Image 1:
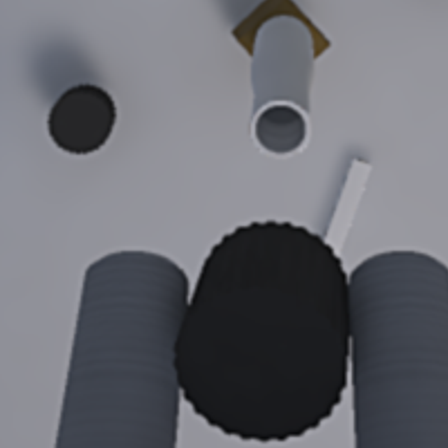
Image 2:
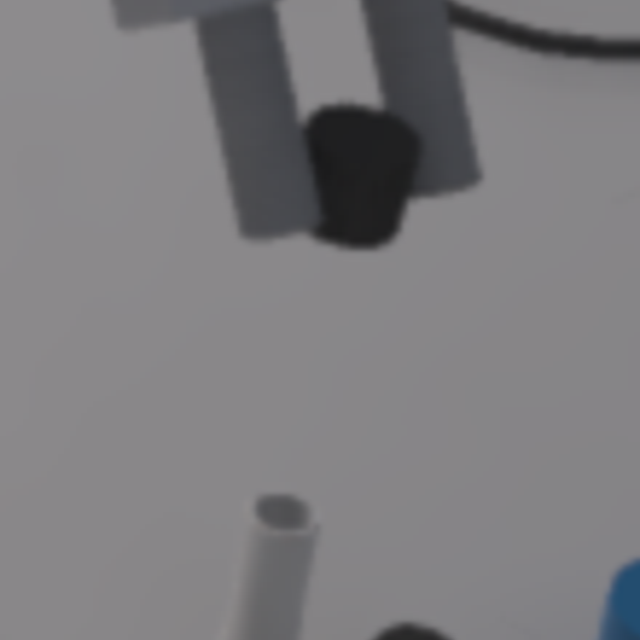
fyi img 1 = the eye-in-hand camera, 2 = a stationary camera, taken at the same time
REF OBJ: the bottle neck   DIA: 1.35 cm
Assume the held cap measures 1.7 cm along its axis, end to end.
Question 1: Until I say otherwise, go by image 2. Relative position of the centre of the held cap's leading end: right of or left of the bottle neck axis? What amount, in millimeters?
1 mm right

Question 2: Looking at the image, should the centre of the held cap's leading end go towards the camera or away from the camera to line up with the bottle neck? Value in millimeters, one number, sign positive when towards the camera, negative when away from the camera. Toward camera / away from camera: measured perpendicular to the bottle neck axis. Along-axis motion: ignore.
-1

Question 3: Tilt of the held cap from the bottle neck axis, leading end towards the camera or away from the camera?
Towards

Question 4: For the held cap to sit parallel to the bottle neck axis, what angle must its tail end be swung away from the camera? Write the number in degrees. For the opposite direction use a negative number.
-3

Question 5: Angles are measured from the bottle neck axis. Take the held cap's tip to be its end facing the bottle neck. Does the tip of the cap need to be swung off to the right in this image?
Yes.

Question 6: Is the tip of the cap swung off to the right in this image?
No.
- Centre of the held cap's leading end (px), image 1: [273, 289]
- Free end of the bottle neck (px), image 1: [280, 129]
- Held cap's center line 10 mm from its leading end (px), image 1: [266, 331]
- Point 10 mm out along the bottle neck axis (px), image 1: [280, 145]
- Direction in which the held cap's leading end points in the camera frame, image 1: [0.07, -0.24, 0.97]
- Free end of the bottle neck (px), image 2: [284, 512]
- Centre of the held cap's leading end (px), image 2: [342, 217]
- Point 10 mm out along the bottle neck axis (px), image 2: [292, 470]
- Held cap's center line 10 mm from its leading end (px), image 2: [355, 168]
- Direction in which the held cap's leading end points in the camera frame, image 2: [-0.16, 0.84, 0.53]
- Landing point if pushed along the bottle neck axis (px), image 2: [286, 515]
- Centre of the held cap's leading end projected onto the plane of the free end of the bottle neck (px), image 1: [280, 125]
